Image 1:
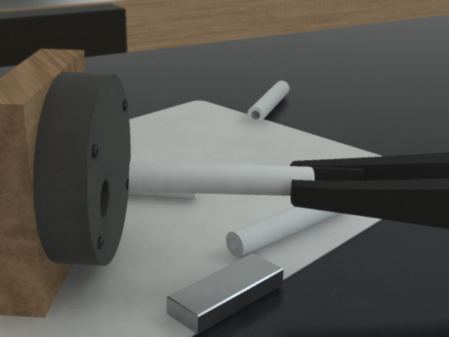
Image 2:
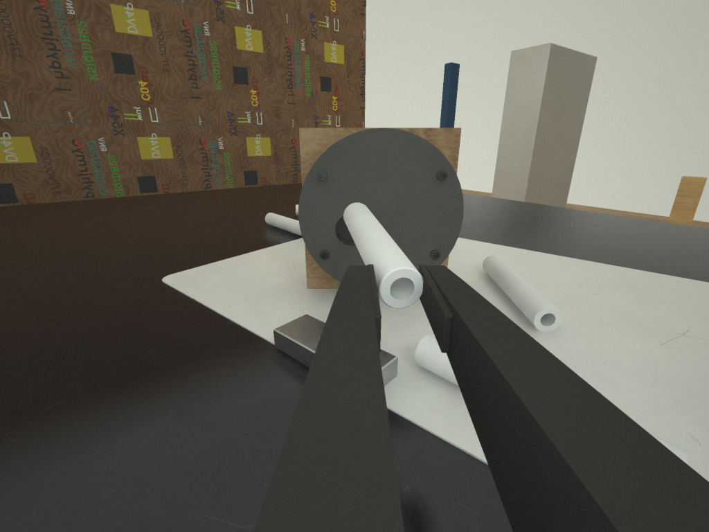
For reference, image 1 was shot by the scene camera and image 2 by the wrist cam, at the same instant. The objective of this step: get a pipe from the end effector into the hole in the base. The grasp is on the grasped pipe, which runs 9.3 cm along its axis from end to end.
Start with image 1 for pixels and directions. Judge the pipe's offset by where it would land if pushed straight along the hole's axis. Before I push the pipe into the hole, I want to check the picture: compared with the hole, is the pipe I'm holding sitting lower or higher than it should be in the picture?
higher
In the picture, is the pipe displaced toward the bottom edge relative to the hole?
No
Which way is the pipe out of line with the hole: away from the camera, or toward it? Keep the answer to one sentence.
It is out of line toward the camera.
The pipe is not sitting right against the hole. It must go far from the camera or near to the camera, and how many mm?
Far from the camera, by 1.9 mm.
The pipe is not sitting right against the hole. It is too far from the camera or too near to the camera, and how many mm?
Too near to the camera, by 1.9 mm.
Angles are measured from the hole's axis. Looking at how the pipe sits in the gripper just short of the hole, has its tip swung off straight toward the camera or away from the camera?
Its tip has swung 9.2° toward the camera.
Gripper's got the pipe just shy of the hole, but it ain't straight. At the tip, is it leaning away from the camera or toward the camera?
Toward
